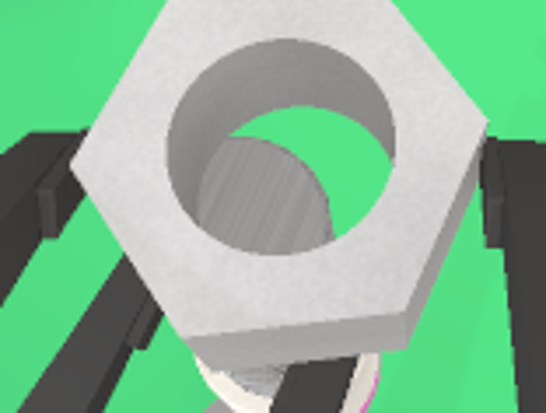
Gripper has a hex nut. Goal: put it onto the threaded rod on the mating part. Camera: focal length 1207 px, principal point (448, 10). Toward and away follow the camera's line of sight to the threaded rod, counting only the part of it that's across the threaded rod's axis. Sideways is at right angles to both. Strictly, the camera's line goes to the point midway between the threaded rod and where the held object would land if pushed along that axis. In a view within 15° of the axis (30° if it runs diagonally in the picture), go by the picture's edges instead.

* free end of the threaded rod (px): (232, 224)
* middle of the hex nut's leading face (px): (298, 200)
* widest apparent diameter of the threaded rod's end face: 186 px
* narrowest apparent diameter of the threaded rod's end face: 171 px
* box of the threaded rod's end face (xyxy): [141, 139, 322, 315]
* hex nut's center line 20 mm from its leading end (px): (281, 144)
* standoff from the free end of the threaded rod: 0.2 mm
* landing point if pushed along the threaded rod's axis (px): (298, 200)

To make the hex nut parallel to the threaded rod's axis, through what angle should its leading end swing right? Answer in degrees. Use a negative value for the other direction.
0
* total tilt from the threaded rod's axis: 0 deg
